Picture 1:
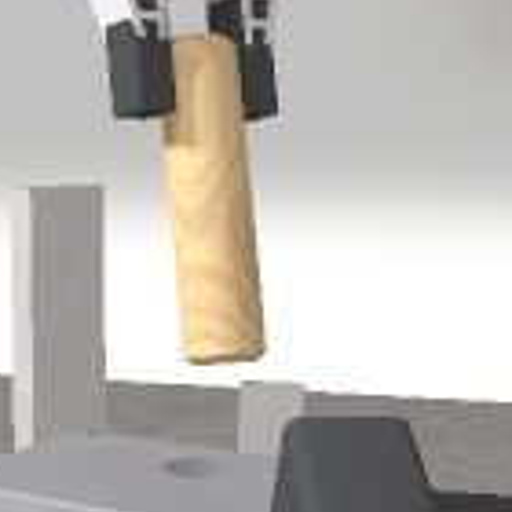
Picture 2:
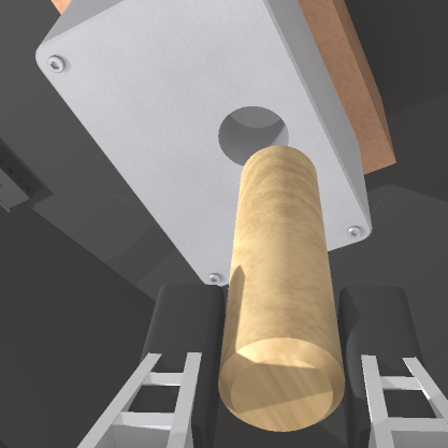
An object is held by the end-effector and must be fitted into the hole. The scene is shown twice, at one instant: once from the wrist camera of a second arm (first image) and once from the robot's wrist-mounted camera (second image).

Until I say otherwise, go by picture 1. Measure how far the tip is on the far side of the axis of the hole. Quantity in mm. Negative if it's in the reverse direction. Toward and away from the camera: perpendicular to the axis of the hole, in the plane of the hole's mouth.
6.4
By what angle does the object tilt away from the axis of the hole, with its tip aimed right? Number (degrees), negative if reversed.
5
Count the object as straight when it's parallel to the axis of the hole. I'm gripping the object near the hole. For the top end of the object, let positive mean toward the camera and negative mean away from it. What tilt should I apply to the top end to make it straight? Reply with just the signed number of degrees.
9
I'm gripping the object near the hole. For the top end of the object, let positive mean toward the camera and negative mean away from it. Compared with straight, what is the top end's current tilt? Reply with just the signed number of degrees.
-9
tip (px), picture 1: [225, 363]
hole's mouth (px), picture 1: [205, 467]
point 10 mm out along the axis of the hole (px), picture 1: [205, 423]
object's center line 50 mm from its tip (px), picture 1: [205, 145]
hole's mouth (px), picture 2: [253, 138]
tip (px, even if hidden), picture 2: [278, 178]
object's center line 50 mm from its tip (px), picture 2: [280, 296]
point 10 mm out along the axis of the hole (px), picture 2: [252, 158]
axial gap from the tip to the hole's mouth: 22.7 mm
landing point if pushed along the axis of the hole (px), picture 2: [279, 130]
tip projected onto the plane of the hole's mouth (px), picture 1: [224, 461]
